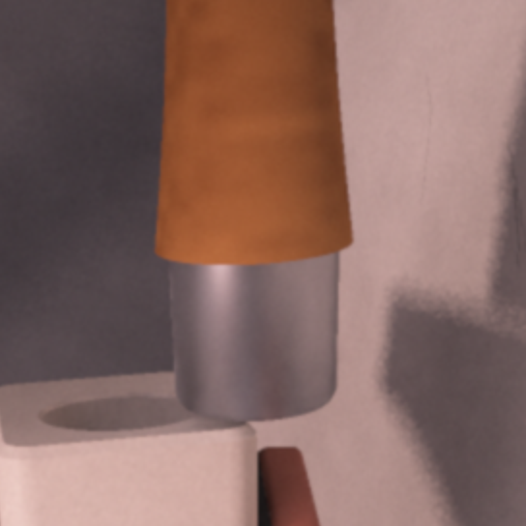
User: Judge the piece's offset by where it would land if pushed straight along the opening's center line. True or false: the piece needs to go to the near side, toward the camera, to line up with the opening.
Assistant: False

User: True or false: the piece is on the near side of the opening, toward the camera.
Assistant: True

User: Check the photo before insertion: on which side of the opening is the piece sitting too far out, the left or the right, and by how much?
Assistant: The right, 16.2 mm

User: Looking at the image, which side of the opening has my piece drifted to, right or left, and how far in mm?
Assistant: Right, 16.2 mm

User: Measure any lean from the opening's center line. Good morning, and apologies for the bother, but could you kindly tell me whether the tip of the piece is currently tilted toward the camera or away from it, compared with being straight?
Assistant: Away

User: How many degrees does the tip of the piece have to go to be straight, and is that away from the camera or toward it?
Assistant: 6°, toward the camera
